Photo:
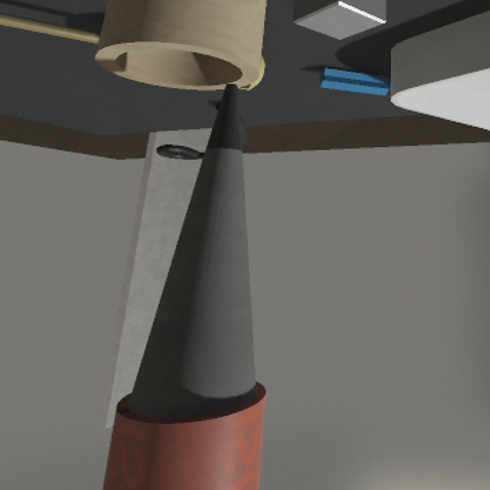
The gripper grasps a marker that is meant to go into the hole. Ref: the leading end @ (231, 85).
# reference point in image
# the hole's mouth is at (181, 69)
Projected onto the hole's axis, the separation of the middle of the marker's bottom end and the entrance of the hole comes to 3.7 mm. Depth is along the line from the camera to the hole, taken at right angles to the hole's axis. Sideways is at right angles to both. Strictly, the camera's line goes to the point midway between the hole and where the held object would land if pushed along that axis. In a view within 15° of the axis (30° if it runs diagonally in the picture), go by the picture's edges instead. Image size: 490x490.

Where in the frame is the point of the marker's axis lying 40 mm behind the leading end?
(190, 432)
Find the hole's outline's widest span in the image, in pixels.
127 px
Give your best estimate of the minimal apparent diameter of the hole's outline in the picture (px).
34 px
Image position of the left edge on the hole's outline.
(116, 62)
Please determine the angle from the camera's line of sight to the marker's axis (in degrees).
75°
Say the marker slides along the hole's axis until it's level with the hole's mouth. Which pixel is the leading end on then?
(234, 60)
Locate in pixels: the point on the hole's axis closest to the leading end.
(177, 93)
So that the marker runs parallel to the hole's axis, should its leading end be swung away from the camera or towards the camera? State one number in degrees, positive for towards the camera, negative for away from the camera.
0
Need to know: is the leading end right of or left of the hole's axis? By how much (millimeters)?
Right, 7.2 mm
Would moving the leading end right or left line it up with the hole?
Left
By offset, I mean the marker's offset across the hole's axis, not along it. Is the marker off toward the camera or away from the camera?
toward the camera
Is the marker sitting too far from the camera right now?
No
